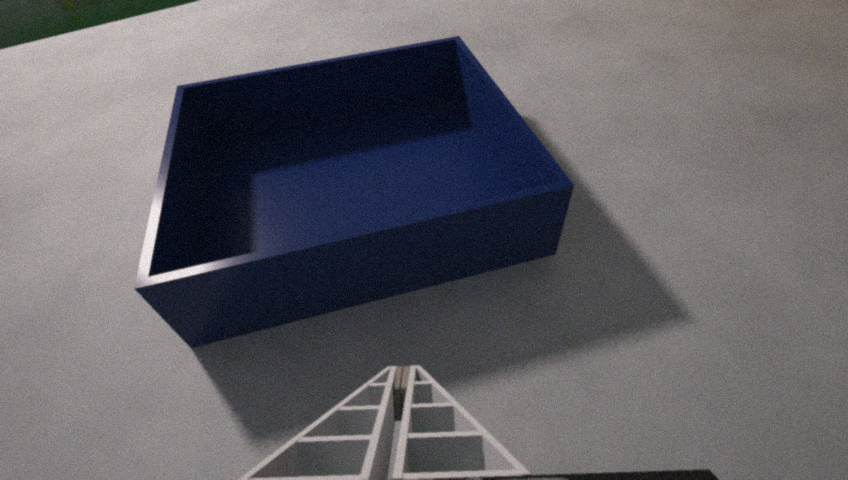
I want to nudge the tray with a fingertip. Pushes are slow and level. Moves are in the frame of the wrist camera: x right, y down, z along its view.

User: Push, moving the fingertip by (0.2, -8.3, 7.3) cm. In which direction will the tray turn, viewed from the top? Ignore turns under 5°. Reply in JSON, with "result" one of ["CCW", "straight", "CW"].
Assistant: {"result": "CCW"}
